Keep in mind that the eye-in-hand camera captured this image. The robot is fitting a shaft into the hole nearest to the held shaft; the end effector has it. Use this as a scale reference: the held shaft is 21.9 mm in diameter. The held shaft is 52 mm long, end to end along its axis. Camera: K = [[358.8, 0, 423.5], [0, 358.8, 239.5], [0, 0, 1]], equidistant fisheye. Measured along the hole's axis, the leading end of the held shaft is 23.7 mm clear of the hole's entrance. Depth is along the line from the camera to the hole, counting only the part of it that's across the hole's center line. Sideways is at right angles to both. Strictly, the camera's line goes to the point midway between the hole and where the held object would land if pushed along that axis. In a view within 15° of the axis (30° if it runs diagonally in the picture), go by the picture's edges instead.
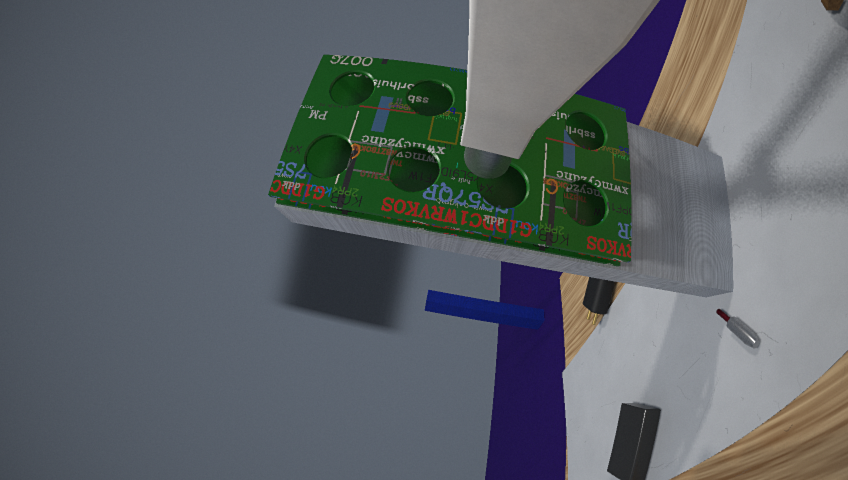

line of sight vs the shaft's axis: 29°
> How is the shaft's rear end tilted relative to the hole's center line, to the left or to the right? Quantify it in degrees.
1° left
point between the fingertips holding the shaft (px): [496, 115]
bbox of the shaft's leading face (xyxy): [464, 137, 510, 178]
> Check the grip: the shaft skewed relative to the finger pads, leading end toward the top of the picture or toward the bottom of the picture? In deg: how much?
Unclear from this view: probably between 22° up and 8° down. I'd look again from closer, or from another side.
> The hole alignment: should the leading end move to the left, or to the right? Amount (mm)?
12.5 mm right
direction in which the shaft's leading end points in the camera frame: [0.01, 0.26, 0.97]
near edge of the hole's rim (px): [494, 205]
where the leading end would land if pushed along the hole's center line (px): [480, 178]
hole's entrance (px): [503, 184]
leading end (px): [487, 157]
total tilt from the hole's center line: 1°
